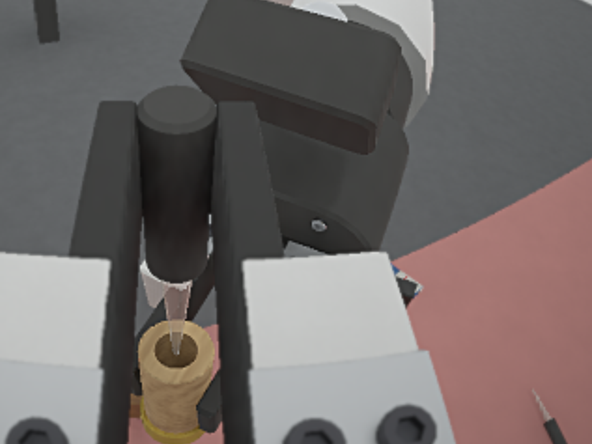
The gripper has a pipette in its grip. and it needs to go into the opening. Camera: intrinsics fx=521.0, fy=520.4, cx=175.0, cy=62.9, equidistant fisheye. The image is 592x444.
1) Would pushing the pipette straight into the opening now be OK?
Yes. It's lined up and straight, so slide it straight in.
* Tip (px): (176, 352)
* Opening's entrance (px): (176, 350)
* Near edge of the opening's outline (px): (176, 368)
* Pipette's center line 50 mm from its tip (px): (176, 223)
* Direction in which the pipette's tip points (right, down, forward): [0.00, 0.86, 0.51]
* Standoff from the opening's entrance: 0.5 mm
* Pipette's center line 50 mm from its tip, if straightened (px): (176, 223)
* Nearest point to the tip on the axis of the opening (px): (176, 349)
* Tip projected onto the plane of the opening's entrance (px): (176, 353)
